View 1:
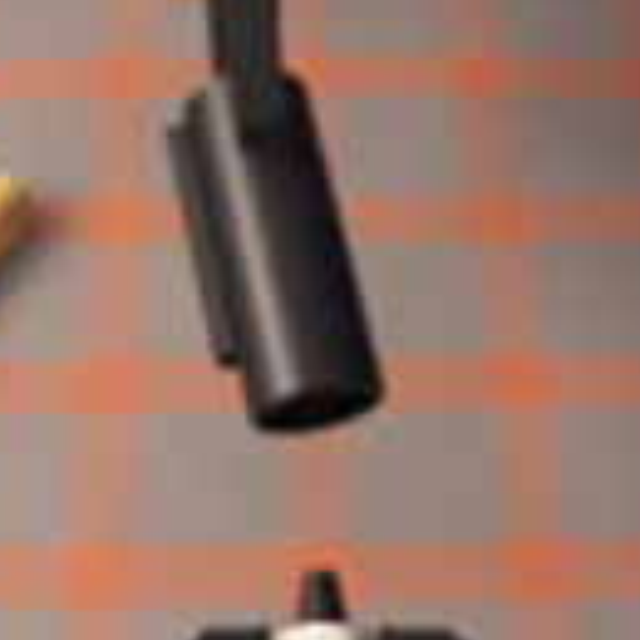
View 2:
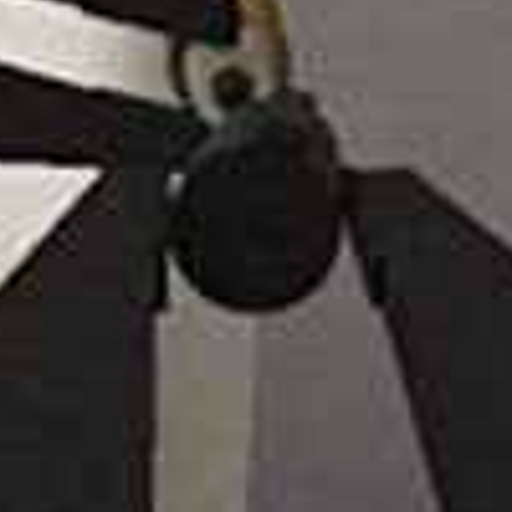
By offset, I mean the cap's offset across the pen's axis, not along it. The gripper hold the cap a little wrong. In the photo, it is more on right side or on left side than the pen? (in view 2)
Right side
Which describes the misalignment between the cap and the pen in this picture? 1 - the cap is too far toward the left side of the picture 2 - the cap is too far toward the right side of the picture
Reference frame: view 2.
2
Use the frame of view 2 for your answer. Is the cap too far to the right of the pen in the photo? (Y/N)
Y
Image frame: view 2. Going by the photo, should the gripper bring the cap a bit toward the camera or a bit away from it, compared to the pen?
A bit toward the camera, 2 mm.
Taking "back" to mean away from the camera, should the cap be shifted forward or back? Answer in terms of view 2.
forward
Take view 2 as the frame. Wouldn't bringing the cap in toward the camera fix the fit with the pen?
Yes
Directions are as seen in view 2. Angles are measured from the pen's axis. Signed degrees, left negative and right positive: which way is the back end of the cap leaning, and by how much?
-4°
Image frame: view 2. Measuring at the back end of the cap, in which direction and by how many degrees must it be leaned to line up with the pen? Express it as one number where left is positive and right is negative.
-4°
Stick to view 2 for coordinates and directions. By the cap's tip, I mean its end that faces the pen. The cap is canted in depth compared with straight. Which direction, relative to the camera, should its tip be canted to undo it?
Toward the camera
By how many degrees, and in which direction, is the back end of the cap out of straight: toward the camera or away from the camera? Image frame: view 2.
11°, toward the camera
